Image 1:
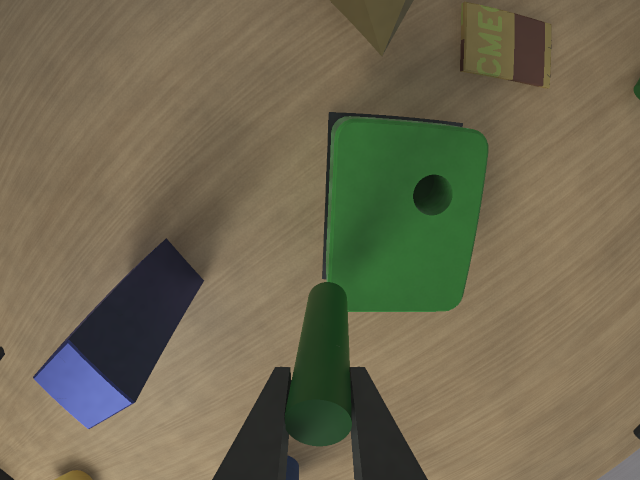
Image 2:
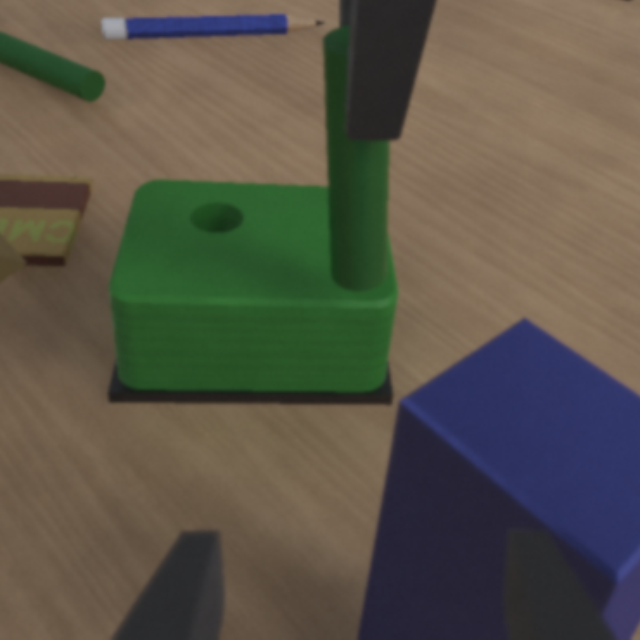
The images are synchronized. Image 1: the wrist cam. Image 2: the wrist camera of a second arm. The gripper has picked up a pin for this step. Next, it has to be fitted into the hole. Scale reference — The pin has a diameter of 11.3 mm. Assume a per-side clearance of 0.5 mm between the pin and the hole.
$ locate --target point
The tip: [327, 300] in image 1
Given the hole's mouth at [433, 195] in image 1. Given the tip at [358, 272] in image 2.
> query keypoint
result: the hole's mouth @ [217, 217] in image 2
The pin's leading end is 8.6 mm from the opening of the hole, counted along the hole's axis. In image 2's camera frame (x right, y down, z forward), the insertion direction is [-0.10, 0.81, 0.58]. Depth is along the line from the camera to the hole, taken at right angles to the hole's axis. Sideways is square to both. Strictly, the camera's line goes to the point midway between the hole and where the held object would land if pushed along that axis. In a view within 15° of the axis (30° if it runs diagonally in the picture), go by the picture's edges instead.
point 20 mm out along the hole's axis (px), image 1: [457, 215]
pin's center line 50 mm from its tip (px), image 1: [317, 422]
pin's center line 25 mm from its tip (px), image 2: [358, 169]
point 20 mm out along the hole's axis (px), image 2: [216, 142]
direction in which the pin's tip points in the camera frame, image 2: [0.00, 0.77, 0.63]
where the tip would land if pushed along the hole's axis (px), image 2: [354, 304]
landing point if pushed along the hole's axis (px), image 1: [326, 285]

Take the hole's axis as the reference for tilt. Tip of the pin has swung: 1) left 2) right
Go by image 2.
2

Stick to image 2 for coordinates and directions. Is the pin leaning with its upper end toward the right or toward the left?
Its upper end is leaning toward the left.

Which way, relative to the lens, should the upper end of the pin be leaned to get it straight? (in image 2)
Away from the lens

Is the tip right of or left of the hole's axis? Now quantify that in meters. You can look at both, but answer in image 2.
right, 0.0310 m

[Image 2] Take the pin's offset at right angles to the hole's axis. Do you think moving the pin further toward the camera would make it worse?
Yes
